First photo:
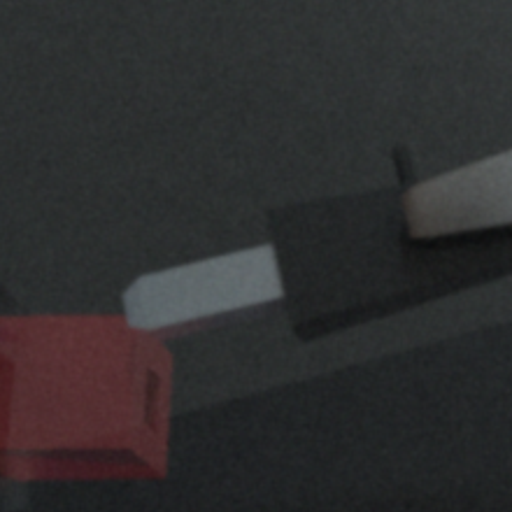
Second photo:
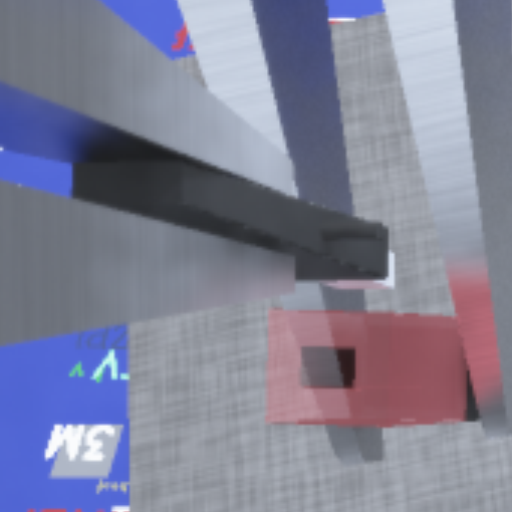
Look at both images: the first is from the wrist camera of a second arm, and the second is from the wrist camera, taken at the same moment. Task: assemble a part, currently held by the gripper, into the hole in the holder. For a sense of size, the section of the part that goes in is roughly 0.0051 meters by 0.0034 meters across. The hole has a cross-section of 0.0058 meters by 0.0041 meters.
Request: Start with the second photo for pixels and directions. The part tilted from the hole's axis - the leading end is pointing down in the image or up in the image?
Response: Down

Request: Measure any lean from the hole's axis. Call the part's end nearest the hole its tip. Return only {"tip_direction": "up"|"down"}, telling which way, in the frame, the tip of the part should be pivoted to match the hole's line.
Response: {"tip_direction": "up"}

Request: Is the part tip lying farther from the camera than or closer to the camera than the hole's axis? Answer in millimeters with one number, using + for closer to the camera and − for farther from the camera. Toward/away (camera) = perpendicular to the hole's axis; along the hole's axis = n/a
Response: 5

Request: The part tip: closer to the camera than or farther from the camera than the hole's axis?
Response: Closer

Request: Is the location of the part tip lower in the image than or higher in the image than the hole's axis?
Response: Higher

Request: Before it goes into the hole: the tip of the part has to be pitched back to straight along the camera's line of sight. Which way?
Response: Toward the lens

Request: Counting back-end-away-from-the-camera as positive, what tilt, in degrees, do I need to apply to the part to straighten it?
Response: 13 degrees

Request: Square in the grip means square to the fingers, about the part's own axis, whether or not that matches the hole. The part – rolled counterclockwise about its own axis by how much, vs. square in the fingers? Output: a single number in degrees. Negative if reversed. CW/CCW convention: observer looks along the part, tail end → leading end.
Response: 0
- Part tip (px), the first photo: (129, 314)
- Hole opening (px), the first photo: (152, 399)
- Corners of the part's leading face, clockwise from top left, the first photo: (122, 295), (131, 302), (137, 333), (128, 326)
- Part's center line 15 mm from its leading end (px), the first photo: (290, 274)
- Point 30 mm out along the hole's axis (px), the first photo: (459, 395)
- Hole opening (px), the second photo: (327, 367)
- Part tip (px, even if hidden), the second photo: (374, 273)
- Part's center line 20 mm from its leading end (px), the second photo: (295, 244)
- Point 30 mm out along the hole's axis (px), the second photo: (106, 368)
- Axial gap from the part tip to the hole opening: 1 mm
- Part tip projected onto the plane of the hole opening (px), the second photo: (377, 274)
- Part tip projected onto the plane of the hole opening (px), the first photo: (123, 314)
